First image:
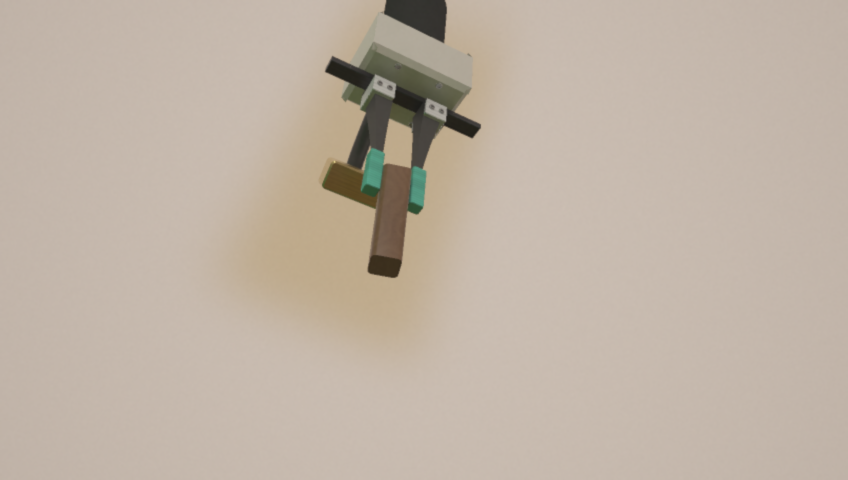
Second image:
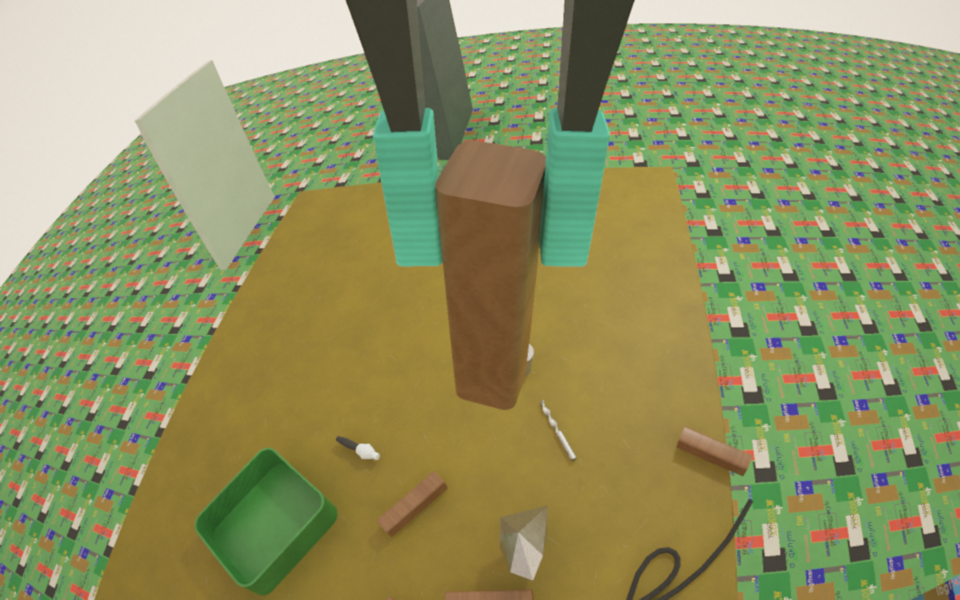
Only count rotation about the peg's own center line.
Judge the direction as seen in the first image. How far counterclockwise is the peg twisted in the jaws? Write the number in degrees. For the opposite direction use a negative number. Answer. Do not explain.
16
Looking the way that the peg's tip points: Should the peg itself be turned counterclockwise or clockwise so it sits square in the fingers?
Counterclockwise
